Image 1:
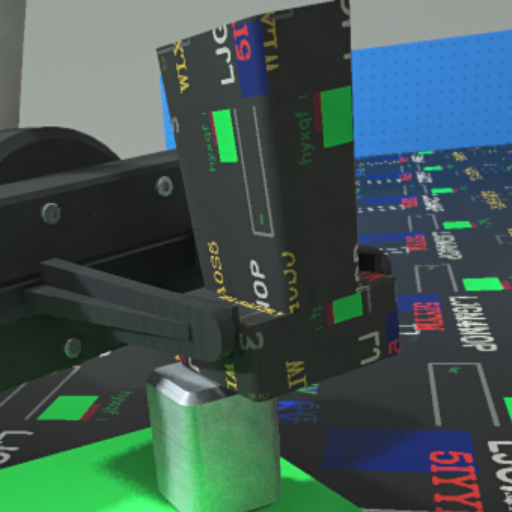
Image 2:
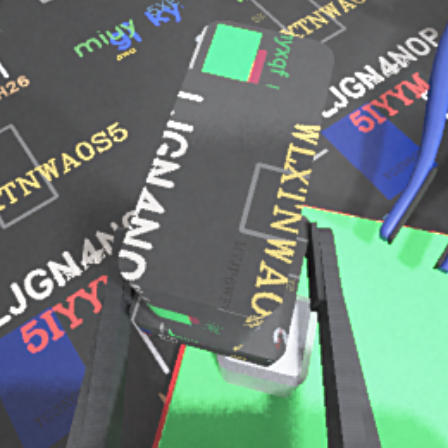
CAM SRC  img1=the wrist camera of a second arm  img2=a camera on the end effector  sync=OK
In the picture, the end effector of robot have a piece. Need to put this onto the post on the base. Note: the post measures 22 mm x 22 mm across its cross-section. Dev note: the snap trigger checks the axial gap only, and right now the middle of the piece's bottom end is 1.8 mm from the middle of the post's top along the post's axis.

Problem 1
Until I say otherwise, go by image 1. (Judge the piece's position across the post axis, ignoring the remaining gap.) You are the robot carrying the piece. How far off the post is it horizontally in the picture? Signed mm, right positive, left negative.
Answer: +16 mm
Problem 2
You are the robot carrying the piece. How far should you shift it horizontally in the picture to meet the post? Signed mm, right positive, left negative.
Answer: -16 mm
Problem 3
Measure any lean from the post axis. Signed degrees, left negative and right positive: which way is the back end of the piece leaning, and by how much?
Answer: -4°
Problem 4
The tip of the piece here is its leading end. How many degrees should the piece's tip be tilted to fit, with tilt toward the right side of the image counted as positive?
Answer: -4°
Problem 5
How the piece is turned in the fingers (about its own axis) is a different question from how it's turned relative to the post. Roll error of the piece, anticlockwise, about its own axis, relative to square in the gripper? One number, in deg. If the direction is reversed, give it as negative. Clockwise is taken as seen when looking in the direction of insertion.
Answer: -15
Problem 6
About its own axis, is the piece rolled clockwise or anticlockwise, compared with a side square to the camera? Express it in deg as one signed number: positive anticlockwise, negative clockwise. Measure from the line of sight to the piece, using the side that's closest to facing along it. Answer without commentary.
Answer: 30
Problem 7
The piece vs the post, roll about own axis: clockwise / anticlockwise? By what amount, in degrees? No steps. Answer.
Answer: Clockwise, 1 degree
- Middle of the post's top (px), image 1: (208, 370)
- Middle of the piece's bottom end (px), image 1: (284, 357)
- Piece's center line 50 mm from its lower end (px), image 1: (252, 98)
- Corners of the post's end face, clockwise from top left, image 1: (151, 369), (224, 350), (269, 372), (189, 393)
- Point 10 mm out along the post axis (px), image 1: (204, 324)
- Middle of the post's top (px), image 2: (268, 330)
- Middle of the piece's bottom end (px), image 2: (222, 283)
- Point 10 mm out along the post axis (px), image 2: (271, 319)
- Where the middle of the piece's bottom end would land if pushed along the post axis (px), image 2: (222, 285)
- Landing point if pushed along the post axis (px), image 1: (285, 366)
